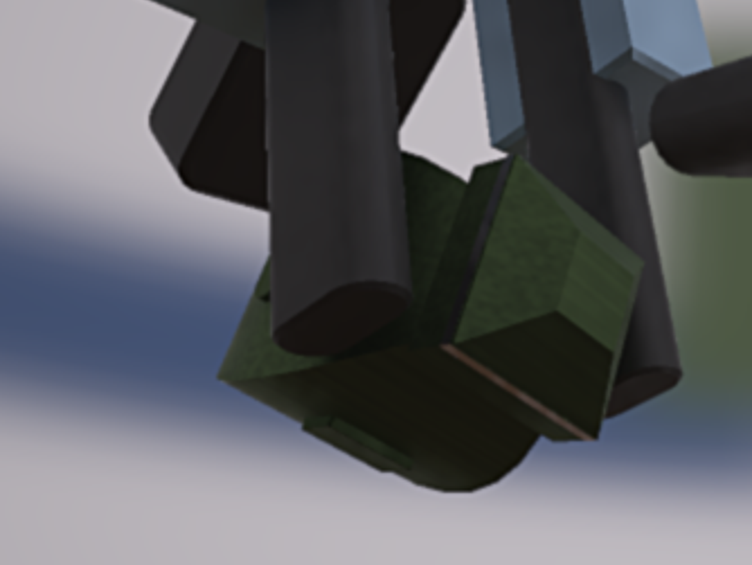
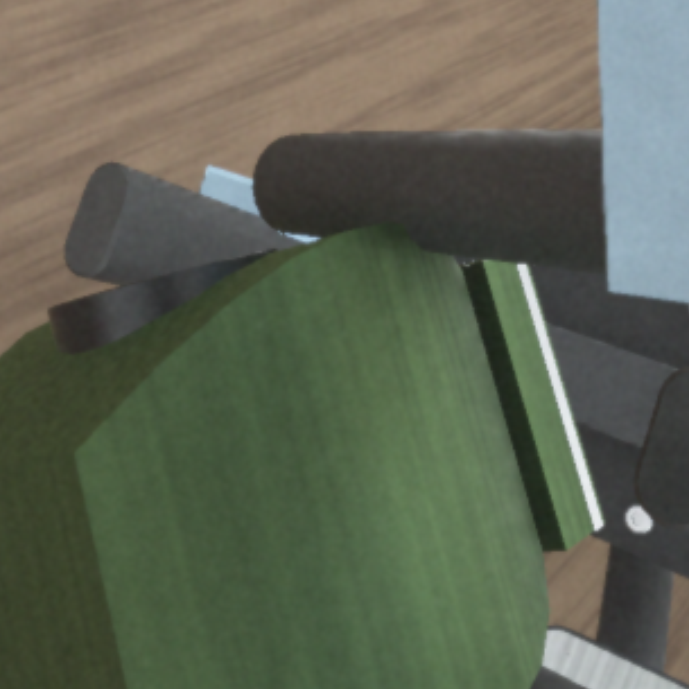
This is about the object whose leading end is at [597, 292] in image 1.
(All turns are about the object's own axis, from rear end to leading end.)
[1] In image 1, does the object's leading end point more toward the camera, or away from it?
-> Toward
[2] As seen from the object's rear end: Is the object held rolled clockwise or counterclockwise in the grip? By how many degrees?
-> Counterclockwise, 15°
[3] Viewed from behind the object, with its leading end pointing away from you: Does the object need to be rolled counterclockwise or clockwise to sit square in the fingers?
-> Clockwise
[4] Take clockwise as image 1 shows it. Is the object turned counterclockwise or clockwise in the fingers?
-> Clockwise
